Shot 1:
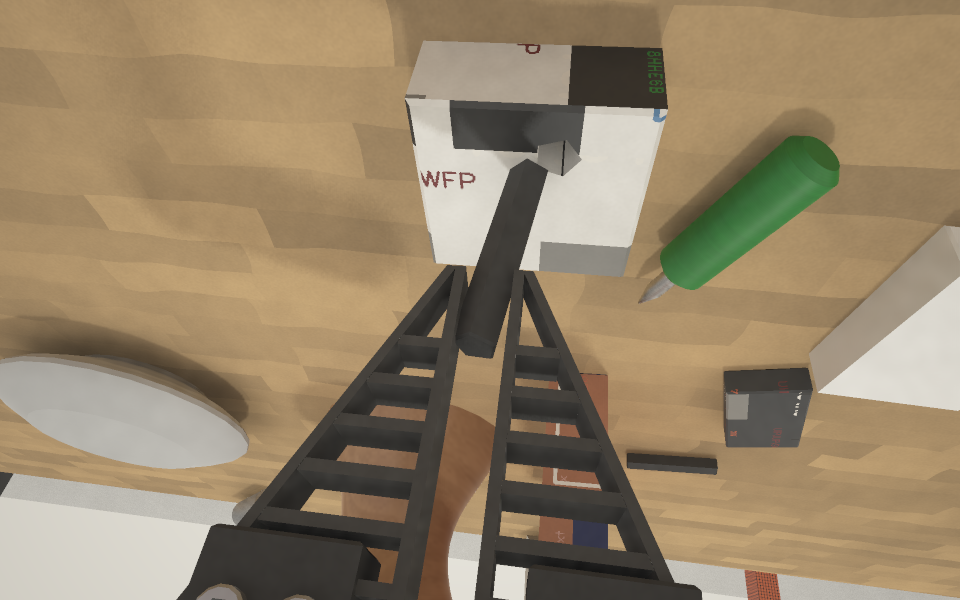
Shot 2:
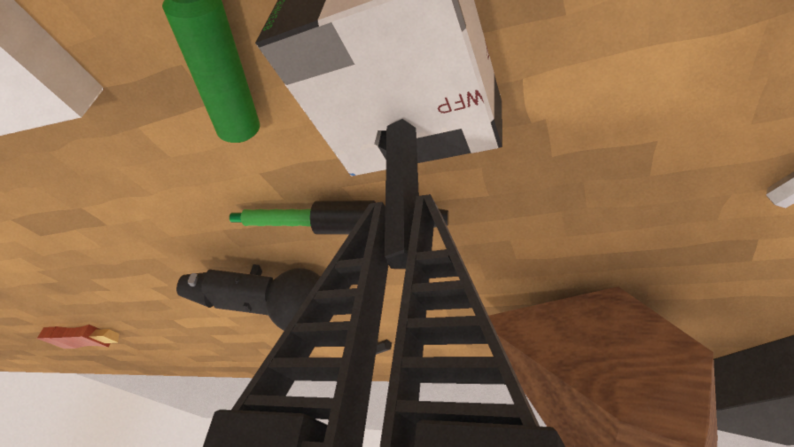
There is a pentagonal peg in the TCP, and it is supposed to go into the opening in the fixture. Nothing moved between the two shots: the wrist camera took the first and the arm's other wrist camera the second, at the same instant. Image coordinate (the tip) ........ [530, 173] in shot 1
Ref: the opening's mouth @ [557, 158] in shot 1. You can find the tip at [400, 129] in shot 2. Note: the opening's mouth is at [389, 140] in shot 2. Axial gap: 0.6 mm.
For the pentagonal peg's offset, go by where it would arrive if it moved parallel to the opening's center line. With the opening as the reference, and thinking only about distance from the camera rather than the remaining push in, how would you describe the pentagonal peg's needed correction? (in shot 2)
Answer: Further from the camera
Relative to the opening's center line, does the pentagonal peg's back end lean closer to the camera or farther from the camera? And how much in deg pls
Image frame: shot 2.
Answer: closer, 4°
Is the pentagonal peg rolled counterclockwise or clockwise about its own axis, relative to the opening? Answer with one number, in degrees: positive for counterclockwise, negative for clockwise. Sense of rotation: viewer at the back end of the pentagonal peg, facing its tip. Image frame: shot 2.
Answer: 27
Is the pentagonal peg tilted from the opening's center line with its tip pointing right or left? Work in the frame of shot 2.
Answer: left
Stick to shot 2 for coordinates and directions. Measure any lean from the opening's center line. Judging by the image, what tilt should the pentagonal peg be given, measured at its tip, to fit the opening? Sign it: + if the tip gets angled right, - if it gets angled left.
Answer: 7°
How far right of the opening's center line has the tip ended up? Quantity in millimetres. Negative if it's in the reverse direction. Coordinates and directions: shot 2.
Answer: 2.2
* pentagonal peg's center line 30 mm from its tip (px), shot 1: [485, 314]
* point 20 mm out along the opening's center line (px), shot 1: [550, 250]
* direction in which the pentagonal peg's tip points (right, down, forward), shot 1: [0.26, -0.80, 0.55]
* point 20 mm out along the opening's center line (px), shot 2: [376, 207]
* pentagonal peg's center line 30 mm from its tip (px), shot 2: [402, 236]
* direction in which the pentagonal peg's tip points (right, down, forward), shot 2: [0.00, -0.80, 0.61]
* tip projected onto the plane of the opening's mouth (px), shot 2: [401, 127]
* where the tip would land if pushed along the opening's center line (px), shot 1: [530, 170]
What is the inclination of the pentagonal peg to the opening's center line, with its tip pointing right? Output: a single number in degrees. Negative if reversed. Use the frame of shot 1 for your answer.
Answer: 8
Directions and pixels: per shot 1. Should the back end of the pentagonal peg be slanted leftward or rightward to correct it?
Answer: It should be slanted rightward.
